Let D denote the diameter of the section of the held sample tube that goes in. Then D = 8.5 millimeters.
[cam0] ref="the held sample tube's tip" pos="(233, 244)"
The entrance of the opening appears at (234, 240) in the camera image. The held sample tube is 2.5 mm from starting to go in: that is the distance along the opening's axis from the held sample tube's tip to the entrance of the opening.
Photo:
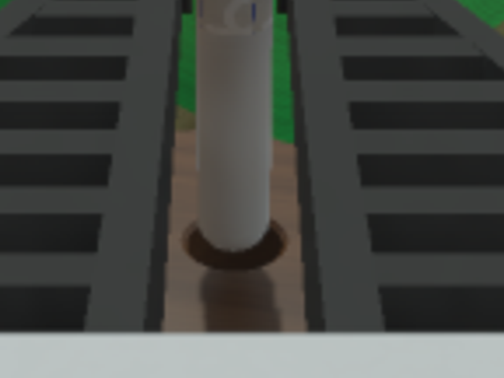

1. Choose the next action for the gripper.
Shift the held sample tube 4.7 mm away from the camera. Then guide it straight in.
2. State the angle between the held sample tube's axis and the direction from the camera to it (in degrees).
57°
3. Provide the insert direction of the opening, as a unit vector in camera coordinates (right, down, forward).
[0.00, 0.92, 0.38]
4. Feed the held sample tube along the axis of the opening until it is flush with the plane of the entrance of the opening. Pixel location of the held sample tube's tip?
(233, 262)
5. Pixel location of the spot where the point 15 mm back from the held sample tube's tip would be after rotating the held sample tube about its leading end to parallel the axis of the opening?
(233, 133)
